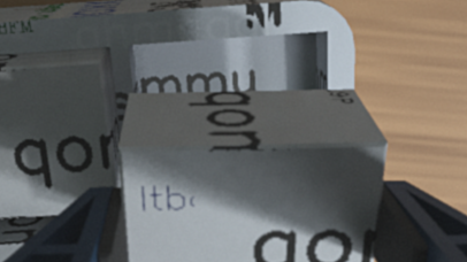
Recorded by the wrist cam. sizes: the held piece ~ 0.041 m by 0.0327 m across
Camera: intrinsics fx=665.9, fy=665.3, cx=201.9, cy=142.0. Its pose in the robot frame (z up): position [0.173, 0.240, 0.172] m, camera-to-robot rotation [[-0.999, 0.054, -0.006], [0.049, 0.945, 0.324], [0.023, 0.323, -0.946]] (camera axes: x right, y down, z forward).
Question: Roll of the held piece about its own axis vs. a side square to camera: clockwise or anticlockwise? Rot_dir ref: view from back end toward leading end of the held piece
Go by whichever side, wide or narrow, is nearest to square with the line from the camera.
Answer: Clockwise
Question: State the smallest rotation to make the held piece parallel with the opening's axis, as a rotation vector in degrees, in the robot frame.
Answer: [6, 0, 0]
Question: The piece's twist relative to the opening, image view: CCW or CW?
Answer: CW
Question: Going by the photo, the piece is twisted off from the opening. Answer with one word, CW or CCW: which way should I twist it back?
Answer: CCW
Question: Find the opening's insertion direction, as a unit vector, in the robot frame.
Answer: [0.00, 0.00, -1.00]
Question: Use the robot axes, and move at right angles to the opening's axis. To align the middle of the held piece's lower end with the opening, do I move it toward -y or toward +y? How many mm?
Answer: -y, 4.9 mm
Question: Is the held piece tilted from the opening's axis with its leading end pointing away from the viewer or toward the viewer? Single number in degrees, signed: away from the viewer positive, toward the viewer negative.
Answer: -6
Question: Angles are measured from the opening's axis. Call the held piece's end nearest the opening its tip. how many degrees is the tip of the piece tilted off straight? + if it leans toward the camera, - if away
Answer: +6°
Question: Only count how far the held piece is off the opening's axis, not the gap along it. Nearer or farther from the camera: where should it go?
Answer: nearer
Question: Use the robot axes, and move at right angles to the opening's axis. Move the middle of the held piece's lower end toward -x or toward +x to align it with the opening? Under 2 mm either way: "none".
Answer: none
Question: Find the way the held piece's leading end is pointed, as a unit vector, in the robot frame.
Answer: [0.00, -0.11, -0.99]
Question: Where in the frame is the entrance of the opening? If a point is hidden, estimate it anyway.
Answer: [232, 114]
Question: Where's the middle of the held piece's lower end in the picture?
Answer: [240, 169]
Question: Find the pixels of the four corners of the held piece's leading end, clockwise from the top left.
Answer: [132, 95], [349, 90], [336, 235], [141, 240]
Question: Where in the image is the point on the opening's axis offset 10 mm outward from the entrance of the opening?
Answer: [235, 128]
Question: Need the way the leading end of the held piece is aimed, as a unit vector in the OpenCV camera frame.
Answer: [-0.02, -0.43, 0.90]
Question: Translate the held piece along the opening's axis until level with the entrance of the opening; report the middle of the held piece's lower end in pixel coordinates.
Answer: [233, 135]
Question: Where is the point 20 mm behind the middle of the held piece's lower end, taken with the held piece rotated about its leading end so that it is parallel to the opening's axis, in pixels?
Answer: [249, 212]
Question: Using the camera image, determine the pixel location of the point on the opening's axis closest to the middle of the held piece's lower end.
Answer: [239, 145]
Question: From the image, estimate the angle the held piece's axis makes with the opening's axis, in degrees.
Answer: 6°
